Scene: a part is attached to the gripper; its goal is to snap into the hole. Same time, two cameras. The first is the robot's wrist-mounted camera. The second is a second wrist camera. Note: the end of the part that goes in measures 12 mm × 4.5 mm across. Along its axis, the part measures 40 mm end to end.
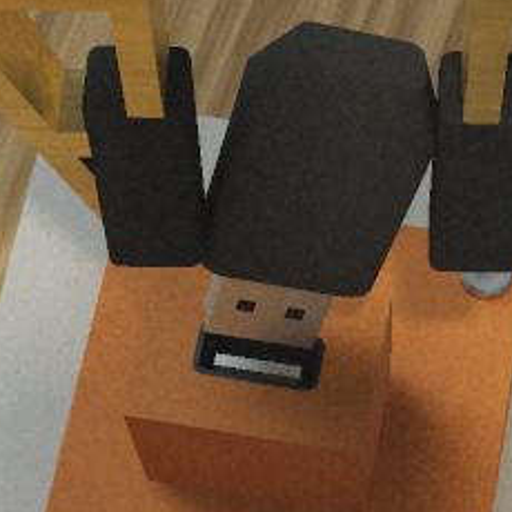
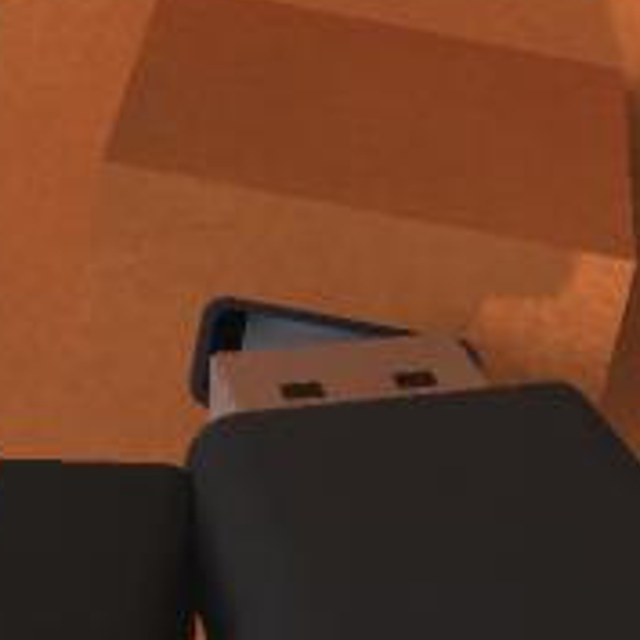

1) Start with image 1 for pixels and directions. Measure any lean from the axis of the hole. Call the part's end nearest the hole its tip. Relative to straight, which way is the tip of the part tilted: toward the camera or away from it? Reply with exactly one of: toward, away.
toward
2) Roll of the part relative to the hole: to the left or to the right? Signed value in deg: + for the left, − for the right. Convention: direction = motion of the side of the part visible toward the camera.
-9
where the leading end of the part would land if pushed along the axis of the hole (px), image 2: (338, 342)
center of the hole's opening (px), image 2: (334, 374)
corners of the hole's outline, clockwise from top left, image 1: (206, 324), (320, 342), (311, 386), (197, 367)
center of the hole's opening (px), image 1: (258, 355)
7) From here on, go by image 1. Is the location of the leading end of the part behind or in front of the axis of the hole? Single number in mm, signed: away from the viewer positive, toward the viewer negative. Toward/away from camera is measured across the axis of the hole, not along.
1.8
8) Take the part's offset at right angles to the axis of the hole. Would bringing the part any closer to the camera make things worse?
No
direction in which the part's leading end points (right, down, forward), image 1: [-0.28, 0.47, 0.84]
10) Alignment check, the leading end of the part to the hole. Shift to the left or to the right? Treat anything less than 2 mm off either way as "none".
none
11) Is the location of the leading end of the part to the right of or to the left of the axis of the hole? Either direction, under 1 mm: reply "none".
none
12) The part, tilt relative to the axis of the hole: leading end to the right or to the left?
left
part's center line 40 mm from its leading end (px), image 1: (361, 55)
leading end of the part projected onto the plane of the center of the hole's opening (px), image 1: (260, 339)
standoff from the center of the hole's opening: 3.7 mm
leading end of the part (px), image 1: (258, 325)
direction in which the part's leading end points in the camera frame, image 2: [-0.27, -0.13, 0.95]
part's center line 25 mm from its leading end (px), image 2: (471, 630)
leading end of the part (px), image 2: (332, 385)
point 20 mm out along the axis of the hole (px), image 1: (244, 271)
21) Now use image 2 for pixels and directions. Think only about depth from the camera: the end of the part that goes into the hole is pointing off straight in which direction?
Away from the camera
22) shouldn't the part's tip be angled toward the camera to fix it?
yes
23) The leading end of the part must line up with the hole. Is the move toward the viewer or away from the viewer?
away
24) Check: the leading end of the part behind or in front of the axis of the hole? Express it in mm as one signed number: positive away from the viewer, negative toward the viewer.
-1.9
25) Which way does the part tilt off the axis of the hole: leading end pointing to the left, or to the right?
left
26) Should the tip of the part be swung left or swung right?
It should be swung right.
